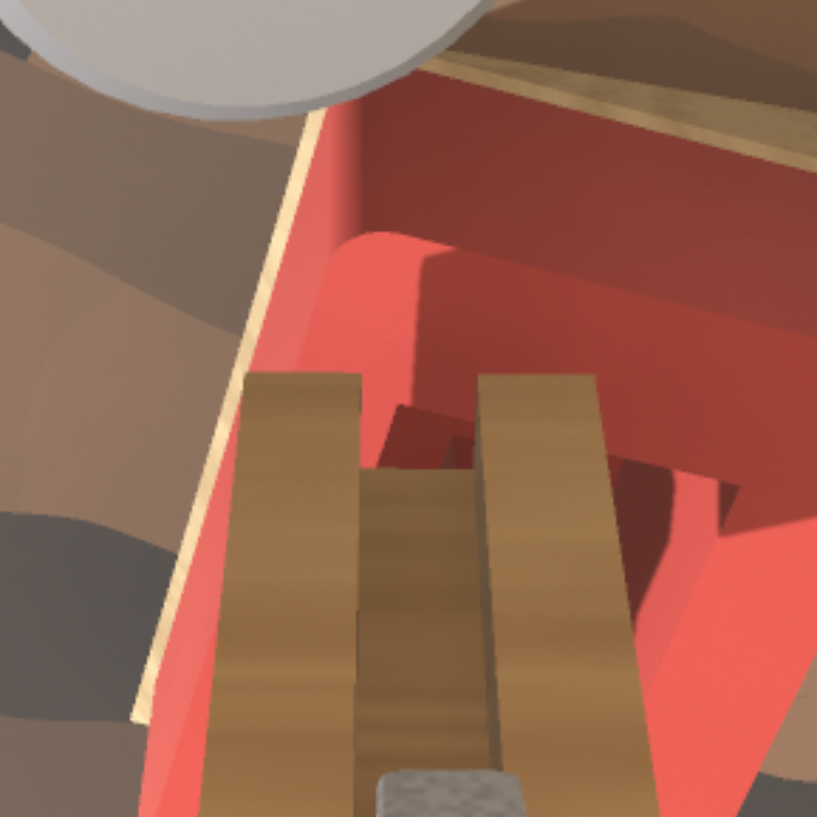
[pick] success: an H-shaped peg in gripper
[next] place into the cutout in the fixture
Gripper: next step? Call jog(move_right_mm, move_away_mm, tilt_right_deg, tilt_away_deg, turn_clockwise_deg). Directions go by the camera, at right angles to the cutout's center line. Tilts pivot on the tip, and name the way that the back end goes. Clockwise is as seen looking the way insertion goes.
jog(7.4, 14.6, 1, -2, 15)

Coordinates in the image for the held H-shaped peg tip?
(415, 507)

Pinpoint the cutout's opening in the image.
(515, 585)

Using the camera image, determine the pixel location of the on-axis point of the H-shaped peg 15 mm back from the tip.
(418, 636)

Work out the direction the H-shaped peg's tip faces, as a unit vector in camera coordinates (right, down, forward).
[0.01, -0.53, 0.85]

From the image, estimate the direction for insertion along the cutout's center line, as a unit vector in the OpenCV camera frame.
[0.00, -0.50, 0.86]

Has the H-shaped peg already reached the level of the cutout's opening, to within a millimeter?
No

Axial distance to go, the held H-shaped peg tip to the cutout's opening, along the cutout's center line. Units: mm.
8.8 mm

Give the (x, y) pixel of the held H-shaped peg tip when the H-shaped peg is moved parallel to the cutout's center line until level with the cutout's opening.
(413, 443)

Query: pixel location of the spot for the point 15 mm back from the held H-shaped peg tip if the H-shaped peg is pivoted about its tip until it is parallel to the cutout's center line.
(420, 631)
